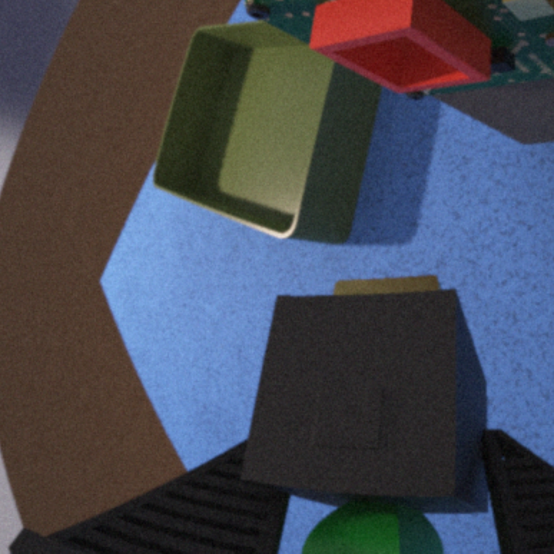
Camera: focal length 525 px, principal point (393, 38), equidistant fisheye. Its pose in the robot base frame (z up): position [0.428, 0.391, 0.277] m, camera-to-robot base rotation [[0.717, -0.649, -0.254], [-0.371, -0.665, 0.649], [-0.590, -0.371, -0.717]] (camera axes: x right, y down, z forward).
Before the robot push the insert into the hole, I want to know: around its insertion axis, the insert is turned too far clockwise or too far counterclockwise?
Too far clockwise
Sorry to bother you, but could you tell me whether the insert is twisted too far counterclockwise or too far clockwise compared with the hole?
Clockwise
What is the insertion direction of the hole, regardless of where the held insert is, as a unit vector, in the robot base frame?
[0.55, 0.83, 0.00]
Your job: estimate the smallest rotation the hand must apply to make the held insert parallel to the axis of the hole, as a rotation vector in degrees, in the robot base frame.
[20, -13, -19]
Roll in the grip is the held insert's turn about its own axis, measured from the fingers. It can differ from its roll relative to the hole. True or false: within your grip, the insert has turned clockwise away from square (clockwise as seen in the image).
False
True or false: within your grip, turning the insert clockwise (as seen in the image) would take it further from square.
False
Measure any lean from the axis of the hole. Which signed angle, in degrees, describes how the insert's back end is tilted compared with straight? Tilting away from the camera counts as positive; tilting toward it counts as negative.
-31°
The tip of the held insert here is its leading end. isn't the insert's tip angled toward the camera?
no
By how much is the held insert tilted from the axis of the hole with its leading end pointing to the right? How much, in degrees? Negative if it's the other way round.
-1
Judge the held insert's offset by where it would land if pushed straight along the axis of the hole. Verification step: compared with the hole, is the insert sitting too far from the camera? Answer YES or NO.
NO
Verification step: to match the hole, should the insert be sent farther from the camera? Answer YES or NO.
YES
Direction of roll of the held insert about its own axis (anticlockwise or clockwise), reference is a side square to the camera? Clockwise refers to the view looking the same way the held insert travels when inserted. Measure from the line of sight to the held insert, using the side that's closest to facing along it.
anticlockwise
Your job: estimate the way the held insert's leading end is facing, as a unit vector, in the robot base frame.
[0.21, 0.89, -0.40]
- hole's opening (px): (403, 65)
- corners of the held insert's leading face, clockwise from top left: (338, 279), (436, 274), (455, 326), (373, 330)
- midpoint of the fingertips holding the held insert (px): (393, 434)
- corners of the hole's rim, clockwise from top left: (331, 51), (405, 35), (470, 78), (401, 88)
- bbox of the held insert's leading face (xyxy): [338, 274, 455, 330]
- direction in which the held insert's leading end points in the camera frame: [0.06, -0.58, 0.81]
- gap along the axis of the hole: 62 mm
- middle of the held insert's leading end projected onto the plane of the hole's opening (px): (421, 61)
